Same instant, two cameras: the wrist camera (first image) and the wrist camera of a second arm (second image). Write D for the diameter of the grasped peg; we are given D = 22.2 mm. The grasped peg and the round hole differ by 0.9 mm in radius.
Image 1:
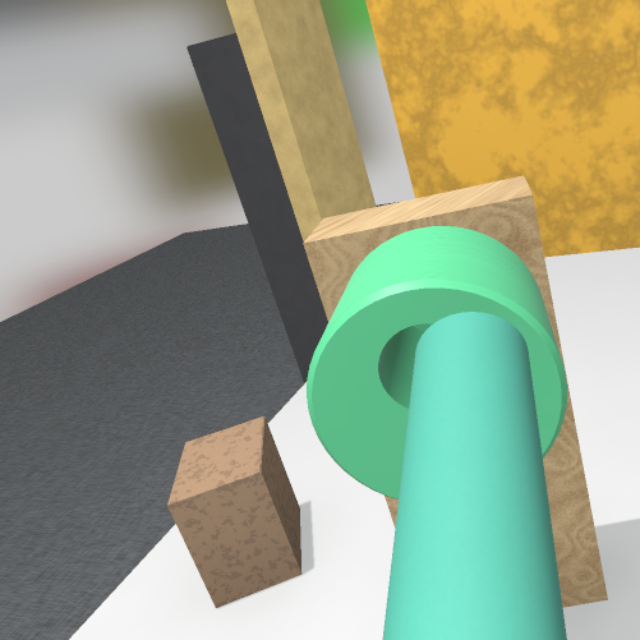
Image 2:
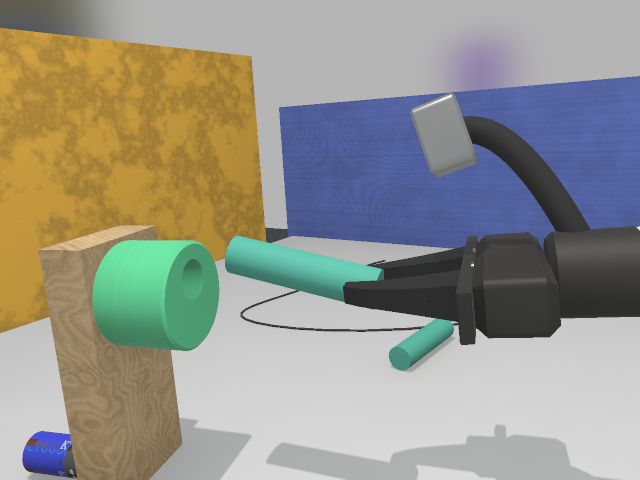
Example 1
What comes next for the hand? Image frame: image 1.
Tilt the grasped peg's tail end 11.6° closer to the camera, pivoting on its leading end. Shift the grasped peg 9.1 mm left and 15.2 mm farther from the camera. Then push it straight in.
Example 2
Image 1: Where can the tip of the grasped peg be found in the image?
(472, 357)
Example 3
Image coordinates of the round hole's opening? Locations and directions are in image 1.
(428, 369)
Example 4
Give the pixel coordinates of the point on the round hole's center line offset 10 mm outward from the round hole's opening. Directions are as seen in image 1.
(426, 392)
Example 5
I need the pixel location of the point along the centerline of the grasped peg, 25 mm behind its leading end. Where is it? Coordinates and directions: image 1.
(473, 459)
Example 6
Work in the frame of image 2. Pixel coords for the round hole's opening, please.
(192, 279)
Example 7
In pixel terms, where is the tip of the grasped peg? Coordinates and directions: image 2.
(234, 254)
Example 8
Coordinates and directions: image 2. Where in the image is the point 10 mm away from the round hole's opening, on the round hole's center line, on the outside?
(208, 280)
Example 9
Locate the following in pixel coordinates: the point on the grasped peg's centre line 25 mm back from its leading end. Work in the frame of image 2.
(273, 263)
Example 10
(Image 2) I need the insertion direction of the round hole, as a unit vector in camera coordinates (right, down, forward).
[-0.95, -0.01, 0.30]
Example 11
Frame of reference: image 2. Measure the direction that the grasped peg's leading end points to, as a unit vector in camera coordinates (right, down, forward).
[-0.93, -0.21, 0.30]
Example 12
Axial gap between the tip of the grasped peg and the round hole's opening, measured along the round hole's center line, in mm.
21.4 mm
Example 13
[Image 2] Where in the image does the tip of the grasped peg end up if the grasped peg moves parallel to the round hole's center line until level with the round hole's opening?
(201, 253)
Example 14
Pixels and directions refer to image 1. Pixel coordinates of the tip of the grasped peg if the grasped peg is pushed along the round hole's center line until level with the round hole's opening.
(470, 312)
